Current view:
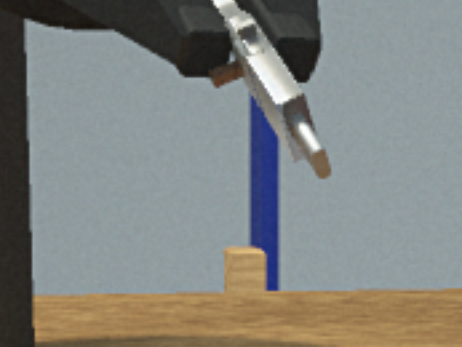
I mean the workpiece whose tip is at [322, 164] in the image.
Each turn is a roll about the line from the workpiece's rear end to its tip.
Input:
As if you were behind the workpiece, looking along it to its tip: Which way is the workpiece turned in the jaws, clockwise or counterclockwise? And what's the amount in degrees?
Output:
clockwise, 31°

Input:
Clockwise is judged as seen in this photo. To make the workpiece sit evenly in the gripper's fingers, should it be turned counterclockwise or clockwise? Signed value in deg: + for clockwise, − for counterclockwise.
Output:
31
